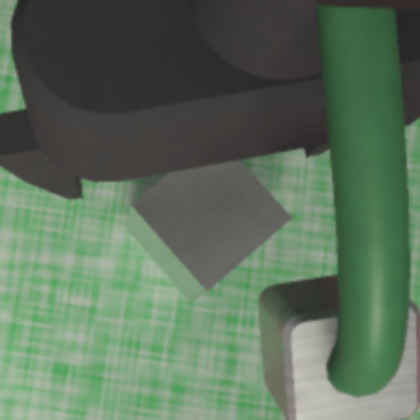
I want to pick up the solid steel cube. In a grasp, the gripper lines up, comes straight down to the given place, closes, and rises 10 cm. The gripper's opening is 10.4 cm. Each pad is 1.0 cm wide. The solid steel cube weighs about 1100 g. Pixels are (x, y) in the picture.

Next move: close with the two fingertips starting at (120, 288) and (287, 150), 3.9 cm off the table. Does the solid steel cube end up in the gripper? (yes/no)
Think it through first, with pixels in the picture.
Way in: clear.
The fingers overlap it by 1.3 cm from their tips.
Width at the pads: 5.2 cm
Once gripped, the pads press on it head-on.
Weight: about 1100 g
Center of mass: (202, 223), 0.0 cm horizontally from the middle of where it's gripped
The pads can hold that.
Answer: yes
